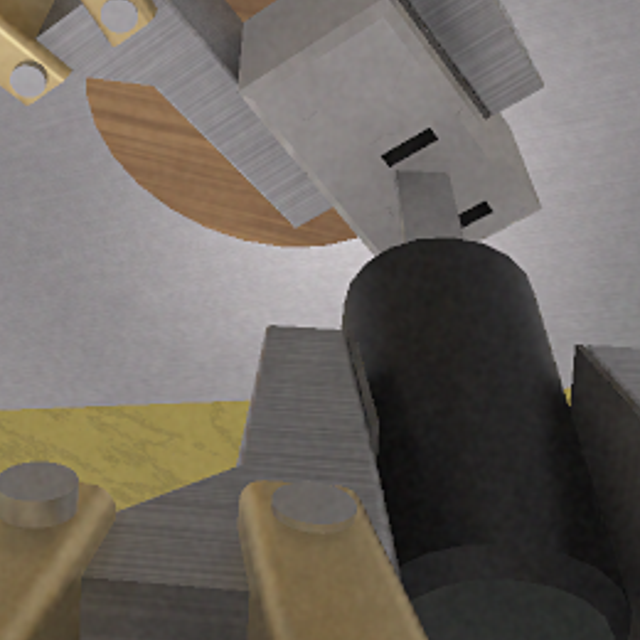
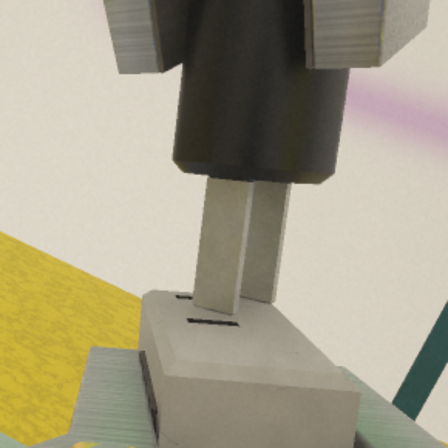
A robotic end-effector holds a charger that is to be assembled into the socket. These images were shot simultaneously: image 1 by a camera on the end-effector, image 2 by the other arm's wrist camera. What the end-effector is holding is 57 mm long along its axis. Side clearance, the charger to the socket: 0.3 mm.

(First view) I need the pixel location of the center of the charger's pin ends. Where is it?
(414, 217)
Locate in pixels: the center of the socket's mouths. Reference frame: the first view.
(437, 184)
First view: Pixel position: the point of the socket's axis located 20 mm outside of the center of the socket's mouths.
(462, 287)
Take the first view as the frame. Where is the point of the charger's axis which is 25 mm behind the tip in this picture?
(439, 362)
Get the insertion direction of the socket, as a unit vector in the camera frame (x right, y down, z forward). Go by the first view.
[0.10, -0.49, 0.87]
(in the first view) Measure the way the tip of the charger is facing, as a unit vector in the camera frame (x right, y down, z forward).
[0.11, -0.52, 0.85]
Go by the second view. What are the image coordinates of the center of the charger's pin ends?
(234, 305)
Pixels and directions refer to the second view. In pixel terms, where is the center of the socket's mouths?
(204, 309)
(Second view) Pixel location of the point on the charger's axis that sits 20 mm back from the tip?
(252, 170)
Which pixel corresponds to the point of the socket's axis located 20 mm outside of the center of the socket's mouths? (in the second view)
(218, 172)
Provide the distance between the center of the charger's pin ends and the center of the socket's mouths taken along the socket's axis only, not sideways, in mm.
0
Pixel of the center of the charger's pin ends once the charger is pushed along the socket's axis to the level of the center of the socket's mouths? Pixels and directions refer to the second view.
(234, 307)
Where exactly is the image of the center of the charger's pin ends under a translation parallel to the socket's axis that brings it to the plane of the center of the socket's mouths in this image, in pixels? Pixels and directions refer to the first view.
(414, 215)
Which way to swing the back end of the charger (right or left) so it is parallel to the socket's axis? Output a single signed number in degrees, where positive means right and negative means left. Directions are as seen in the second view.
-1
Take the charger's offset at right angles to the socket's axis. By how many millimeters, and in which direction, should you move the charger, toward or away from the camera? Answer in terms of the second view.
3 mm toward the camera
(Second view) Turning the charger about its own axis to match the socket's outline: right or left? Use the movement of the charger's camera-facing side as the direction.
Right
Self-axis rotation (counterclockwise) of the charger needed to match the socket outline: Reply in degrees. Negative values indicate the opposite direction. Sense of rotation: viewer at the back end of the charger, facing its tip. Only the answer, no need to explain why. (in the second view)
39
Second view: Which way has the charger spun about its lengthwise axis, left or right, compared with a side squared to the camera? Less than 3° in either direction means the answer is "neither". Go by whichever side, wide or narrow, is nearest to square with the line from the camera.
Left
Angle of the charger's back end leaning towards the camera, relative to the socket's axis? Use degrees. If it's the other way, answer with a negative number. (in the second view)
-1
